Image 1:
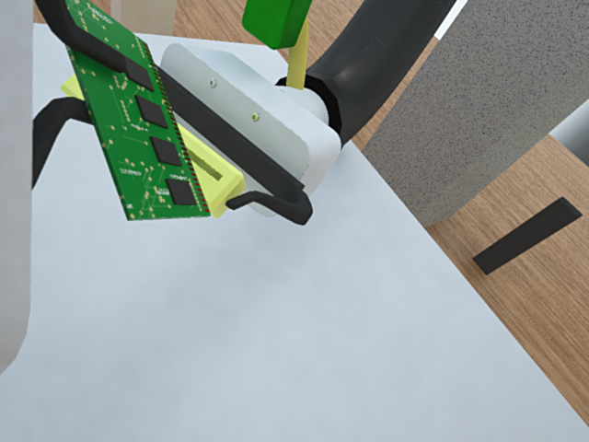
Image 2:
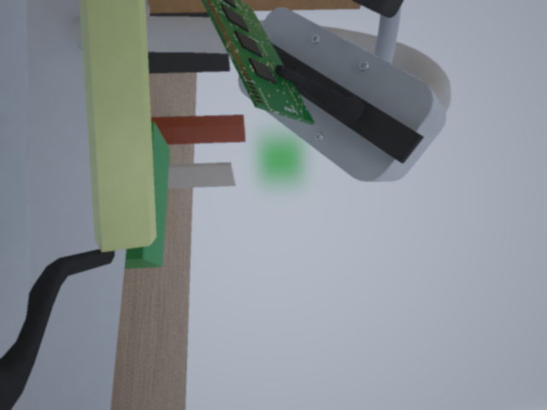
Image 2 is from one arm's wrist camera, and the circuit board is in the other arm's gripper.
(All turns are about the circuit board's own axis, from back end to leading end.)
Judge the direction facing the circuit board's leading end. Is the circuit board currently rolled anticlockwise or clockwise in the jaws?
Clockwise

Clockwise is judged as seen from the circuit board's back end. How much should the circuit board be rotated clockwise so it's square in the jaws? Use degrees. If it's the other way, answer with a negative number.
23.4
